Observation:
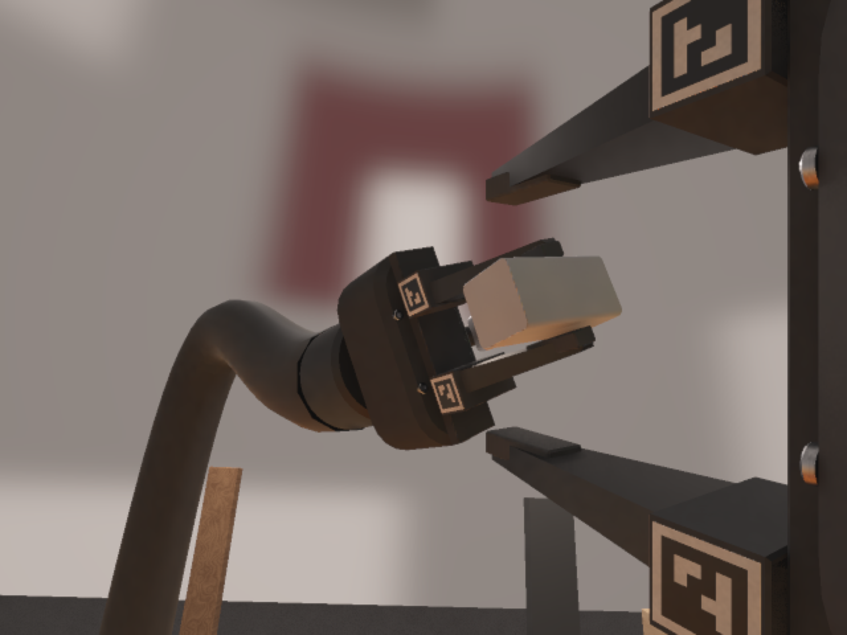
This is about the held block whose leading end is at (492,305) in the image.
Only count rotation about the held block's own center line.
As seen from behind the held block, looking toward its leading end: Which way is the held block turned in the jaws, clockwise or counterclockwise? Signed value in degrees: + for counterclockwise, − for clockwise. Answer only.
-6
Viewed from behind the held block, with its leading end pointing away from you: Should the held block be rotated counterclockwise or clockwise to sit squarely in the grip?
Counterclockwise
